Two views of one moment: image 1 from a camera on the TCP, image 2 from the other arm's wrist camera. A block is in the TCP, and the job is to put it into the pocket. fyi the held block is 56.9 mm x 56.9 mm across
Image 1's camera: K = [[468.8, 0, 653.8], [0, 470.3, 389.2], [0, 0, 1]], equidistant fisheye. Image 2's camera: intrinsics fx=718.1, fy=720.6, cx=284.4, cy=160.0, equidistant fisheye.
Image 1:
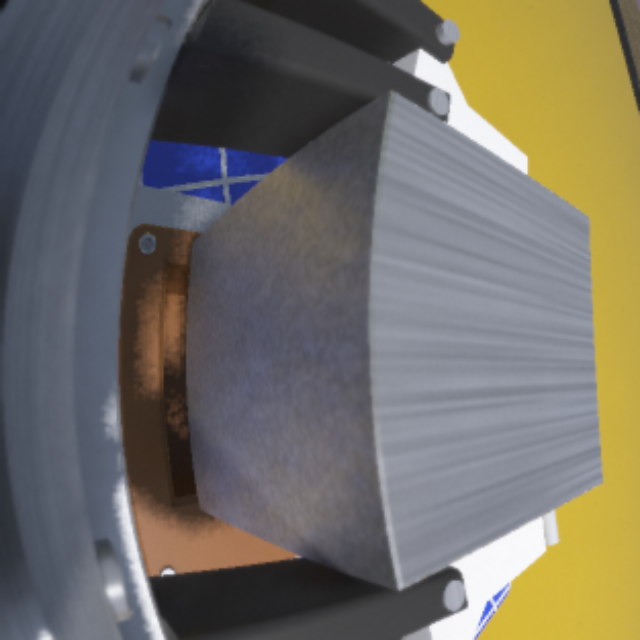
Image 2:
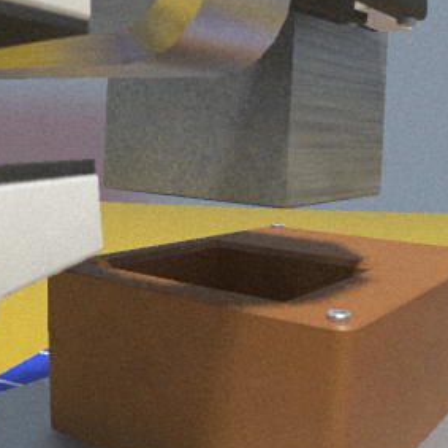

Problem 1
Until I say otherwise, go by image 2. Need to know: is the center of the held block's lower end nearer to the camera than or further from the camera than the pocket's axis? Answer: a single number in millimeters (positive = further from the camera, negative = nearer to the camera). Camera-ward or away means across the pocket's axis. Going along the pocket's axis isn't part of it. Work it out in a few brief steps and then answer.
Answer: Image 2: leading end at (247, 192), pocket at (243, 264)
Image 1: leading end at (287, 372), pocket at (256, 376)
Let g be the gap along the axis, d the offset away from image 2's camera, and s the offset to the right in image 2
s ≈ 0.2 mm
In image 2 it looks 20.3 mm out along the axis: 0.98 g + 0.19 d = 20.3
In image 1 it looks 8.3 mm out along the axis: 0.42 g + 0.82 d + 0.38 s = 8.3
Solving: g = 20.8 mm, d = -0.6 mm
=> -0.6
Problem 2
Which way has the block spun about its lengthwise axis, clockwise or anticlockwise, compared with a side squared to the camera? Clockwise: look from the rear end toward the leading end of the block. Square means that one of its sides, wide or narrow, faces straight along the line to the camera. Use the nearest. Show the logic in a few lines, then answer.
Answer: Across its leading end, its midline runs from (168, 183) to (339, 201)
Square to the camera, that would run from (146, 187) to (348, 196)
So it's rolled about 32° clockwise
=> Clockwise
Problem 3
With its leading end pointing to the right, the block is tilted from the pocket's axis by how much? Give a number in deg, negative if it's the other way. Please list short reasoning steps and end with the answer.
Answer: Leading end at (247, 192)
30 mm back along its center line: (252, 84)
If it were straight, that would be at (252, 84)
The difference has a component of 0.2 px to the left
At about 3.58 px/mm, that's 0.2 / 3.58 = 0.1 mm
Its rear end leans asin(0.1 / 30) = 0° that way
=> 0
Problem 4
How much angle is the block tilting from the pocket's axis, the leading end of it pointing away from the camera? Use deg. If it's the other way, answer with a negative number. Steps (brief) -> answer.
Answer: If it were straight, the block would be seen about 85° from end-on
It's seen about 85° from end-on
Its rear end leans 85 - 85 = 0°
=> 0
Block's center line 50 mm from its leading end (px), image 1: (417, 351)
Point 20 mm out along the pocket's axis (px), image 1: (287, 370)
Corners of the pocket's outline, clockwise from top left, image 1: (170, 260), (334, 283), (342, 466), (176, 498)
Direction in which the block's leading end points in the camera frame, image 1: [-0.95, 0.05, 0.29]
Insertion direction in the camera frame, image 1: [-0.96, 0.05, 0.29]
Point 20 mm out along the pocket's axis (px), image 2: (246, 194)
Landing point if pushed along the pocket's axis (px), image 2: (244, 265)
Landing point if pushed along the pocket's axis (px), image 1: (255, 378)
